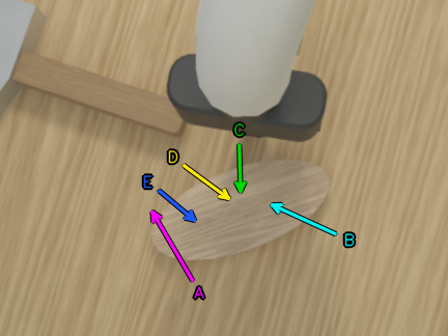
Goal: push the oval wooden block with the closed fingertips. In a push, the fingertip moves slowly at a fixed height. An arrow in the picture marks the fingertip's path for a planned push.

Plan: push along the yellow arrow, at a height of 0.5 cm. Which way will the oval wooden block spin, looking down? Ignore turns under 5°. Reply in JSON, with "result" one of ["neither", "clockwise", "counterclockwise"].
{"result": "neither"}
